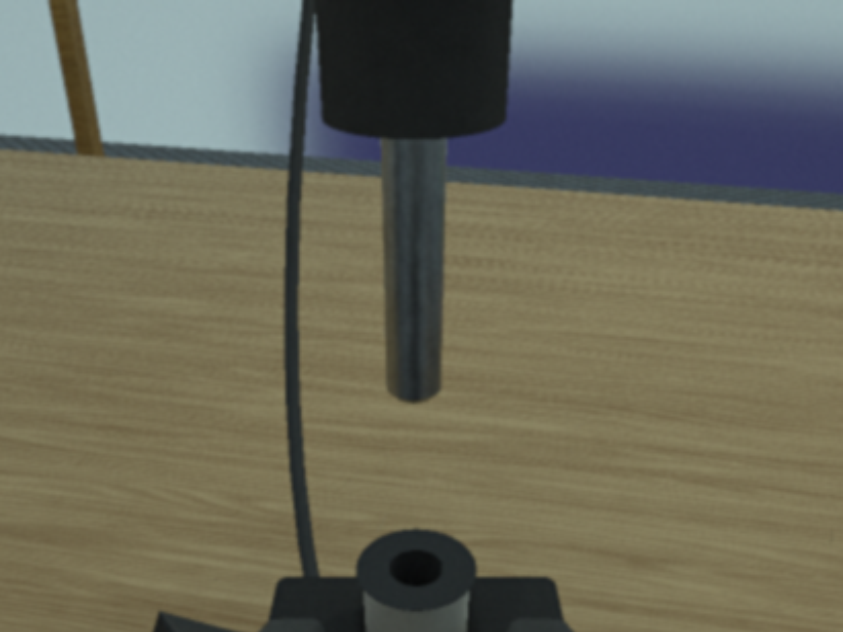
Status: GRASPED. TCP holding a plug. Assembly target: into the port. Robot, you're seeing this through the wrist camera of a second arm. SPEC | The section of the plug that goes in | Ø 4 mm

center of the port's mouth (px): [416, 568]
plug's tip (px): [413, 394]
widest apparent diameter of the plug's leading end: 38 px
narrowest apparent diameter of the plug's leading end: 18 px
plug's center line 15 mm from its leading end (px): [413, 171]
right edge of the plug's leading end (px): [433, 394]
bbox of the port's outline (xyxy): [389, 550, 443, 586]
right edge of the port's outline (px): [443, 568]
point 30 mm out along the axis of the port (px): [417, 220]
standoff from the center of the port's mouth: 18 mm
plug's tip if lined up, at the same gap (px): [416, 387]
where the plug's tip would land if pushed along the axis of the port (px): [414, 576]
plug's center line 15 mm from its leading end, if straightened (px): [413, 178]
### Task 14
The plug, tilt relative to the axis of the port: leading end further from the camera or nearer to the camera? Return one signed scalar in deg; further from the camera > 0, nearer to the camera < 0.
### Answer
-5.1
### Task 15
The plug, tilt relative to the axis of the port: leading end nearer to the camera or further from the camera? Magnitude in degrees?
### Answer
5.1 degrees nearer
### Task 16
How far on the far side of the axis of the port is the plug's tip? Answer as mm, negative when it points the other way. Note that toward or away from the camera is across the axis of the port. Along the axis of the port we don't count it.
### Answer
-1
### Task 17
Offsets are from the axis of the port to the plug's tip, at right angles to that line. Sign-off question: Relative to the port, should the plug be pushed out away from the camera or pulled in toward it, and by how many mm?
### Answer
Out away from the camera, 1 mm
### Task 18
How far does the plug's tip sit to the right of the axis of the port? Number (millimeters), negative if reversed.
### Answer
0
